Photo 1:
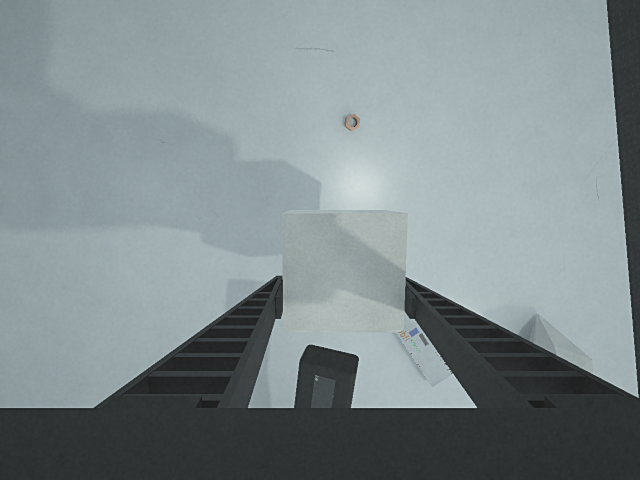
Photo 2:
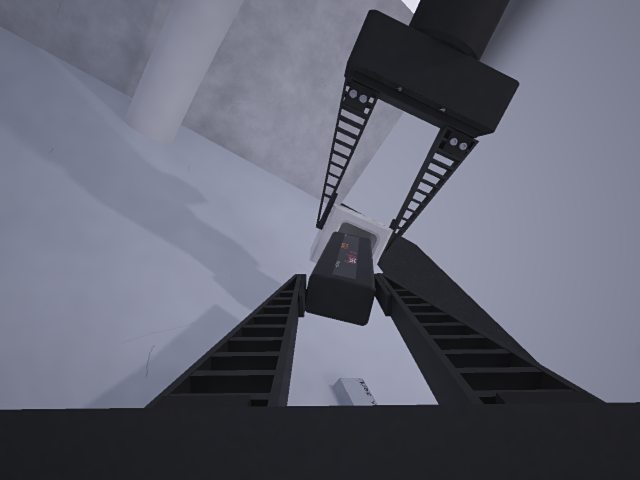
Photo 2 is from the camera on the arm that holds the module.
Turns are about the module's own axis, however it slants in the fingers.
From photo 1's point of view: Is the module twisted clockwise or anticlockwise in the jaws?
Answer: Anticlockwise
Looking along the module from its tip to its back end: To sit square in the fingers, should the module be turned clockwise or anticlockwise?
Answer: Clockwise
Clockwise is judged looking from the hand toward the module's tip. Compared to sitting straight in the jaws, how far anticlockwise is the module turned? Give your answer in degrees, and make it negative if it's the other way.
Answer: -11.4
